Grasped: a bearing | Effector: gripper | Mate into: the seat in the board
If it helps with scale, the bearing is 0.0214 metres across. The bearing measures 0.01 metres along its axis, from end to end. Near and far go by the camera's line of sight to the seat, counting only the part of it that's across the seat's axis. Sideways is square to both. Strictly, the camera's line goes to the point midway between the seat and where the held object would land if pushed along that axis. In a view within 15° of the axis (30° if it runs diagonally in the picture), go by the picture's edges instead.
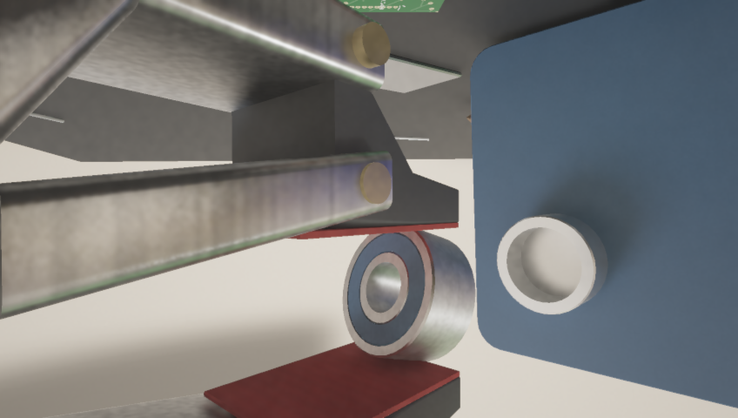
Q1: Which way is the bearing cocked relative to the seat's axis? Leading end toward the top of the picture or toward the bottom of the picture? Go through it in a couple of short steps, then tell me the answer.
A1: Leading end at (424, 296)
10 mm back along its center line: (381, 286)
If it were straight, that would be at (385, 308)
The difference has a component of 21.6 px toward the top of the picture
At about 6.45 px/mm, that's 21.6 / 6.45 = 3.3 mm
Its rear end leans asin(3.3 / 10) = 19° that way, so its leading end points toward the bottom of the picture
=> down

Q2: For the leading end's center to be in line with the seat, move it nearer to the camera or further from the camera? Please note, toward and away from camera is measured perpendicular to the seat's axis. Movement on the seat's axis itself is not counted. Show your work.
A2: Leading end at (424, 296), seat at (541, 265)
Gap along the axis ≈ 63.6 mm
Pushed straight in, it lands at (564, 252)
Its miss has a component of 25.7 px nearer to the camera
Scale that way ≈ 3.44 px/mm
Offset = 25.7 / 3.44 = 7.5 mm
=> further
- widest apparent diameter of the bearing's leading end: 126 px
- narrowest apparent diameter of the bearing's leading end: 92 px
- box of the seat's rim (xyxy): [506, 227, 581, 302]
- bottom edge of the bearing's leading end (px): (431, 360)
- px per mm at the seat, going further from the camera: 3.3
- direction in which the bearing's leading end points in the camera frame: [0.75, 0.27, 0.60]
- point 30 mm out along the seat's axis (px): (489, 282)
